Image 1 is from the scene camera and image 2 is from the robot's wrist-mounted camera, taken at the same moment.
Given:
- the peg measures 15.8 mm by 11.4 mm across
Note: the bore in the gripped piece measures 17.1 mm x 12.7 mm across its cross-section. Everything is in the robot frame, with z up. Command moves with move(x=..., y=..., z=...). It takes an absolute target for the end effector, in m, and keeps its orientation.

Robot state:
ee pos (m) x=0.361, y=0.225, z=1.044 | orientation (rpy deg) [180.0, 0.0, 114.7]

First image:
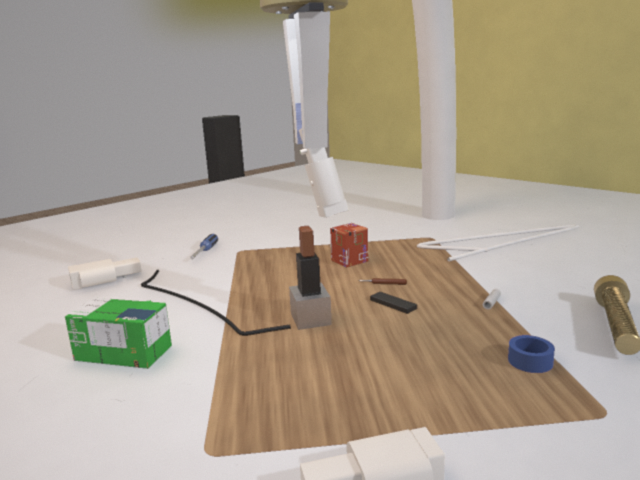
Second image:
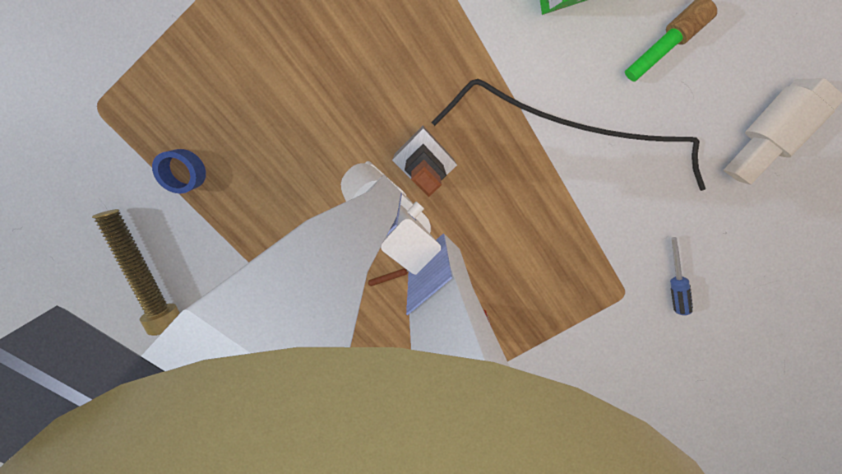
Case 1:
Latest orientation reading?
[180.0, 0.0, 114.7]
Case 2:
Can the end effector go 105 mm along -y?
move(x=0.361, y=0.120, z=1.044)
